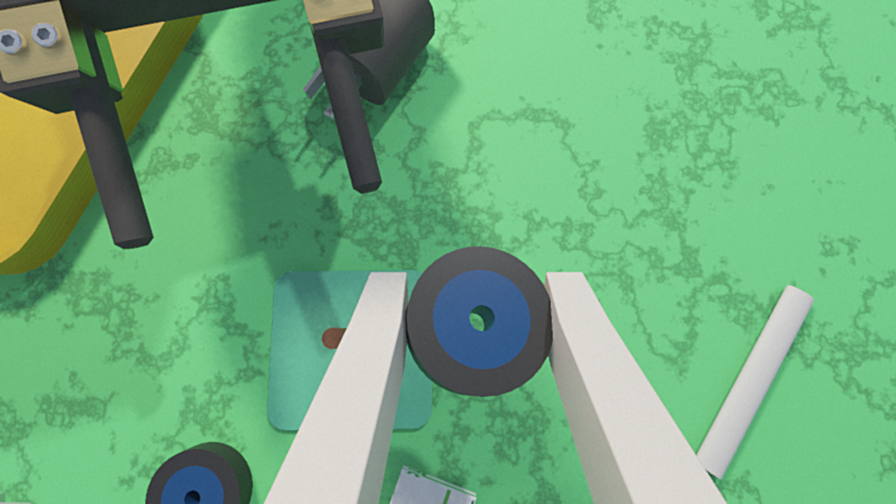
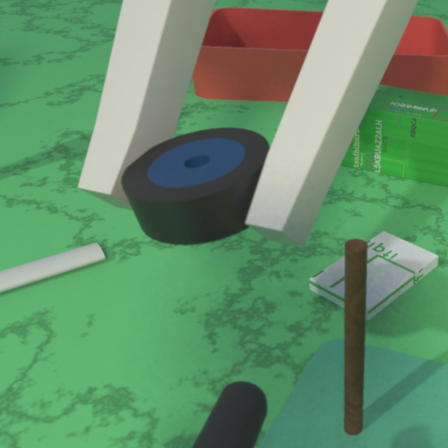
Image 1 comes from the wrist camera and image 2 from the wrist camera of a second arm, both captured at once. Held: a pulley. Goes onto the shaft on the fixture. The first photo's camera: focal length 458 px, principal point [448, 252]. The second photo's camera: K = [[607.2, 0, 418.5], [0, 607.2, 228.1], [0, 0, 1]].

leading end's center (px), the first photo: [472, 325]
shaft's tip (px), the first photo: [332, 338]
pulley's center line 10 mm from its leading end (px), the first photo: [480, 319]
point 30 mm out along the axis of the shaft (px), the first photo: [291, 341]
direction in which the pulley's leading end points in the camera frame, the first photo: [-0.13, 0.29, 0.95]
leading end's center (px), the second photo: [212, 204]
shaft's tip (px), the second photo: [356, 244]
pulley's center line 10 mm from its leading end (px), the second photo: [199, 167]
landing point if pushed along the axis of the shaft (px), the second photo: [214, 222]
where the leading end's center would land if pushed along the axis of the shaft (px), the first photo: [471, 325]

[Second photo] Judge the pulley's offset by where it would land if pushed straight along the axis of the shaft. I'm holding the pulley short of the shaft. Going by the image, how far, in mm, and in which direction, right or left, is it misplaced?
32.0 mm, left

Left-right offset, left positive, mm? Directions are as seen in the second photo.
32.0 mm

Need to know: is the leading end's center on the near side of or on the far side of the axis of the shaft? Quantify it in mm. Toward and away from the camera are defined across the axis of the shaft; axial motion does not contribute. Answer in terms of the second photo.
far side, 13.3 mm

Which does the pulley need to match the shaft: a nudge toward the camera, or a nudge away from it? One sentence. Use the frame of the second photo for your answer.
It needs a nudge toward the camera.

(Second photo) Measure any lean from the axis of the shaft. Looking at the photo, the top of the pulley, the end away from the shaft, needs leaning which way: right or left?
right

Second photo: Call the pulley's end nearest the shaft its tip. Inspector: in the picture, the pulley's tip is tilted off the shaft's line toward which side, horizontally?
Right

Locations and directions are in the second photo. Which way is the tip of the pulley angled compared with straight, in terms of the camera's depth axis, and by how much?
Away from the camera, 3°
